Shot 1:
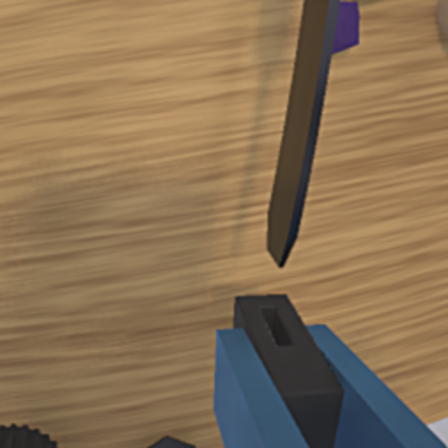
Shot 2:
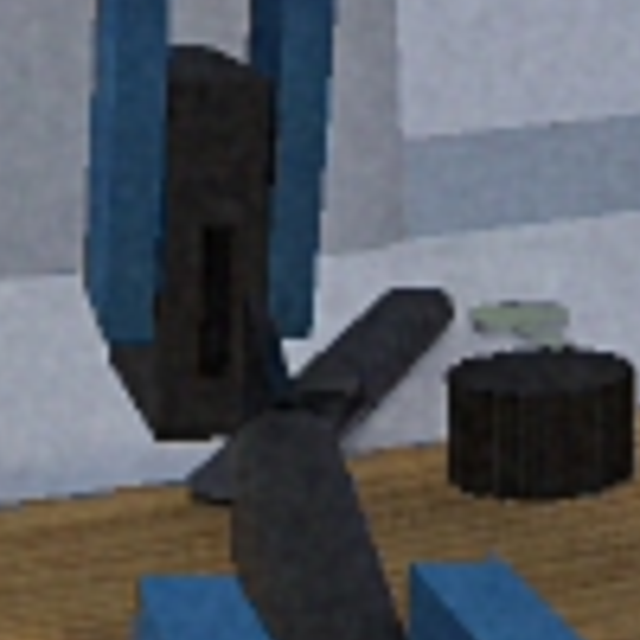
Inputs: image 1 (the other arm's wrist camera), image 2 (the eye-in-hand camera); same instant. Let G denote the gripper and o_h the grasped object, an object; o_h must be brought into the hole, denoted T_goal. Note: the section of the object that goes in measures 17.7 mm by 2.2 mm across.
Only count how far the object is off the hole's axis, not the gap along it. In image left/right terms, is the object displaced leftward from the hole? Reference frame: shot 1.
Yes

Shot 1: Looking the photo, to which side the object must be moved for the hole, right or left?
Right

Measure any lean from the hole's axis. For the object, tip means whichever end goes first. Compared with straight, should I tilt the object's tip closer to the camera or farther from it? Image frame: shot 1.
Farther from the camera.

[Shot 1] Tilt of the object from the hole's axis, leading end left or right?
left

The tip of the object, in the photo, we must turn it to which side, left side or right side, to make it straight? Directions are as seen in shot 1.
right

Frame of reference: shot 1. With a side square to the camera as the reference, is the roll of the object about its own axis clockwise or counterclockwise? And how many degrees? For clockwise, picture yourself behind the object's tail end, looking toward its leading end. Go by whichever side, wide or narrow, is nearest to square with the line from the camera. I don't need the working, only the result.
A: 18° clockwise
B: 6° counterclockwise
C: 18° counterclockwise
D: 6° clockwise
C

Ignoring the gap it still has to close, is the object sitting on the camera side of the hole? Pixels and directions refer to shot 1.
No

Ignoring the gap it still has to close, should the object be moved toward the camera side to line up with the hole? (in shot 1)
Yes
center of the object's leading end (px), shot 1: (274, 258)
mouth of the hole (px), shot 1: (276, 324)
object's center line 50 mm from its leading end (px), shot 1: (316, 29)
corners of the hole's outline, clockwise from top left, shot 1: (259, 306), (274, 306), (294, 344), (277, 345)
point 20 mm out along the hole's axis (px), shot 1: (283, 241)
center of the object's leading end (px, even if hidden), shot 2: (248, 350)
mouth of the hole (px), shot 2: (216, 305)
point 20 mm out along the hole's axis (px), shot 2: (247, 341)
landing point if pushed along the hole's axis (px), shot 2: (224, 323)
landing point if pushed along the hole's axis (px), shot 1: (269, 320)

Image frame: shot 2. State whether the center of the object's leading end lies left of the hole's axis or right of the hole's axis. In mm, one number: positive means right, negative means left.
1.1

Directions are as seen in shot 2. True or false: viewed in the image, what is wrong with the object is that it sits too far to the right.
True
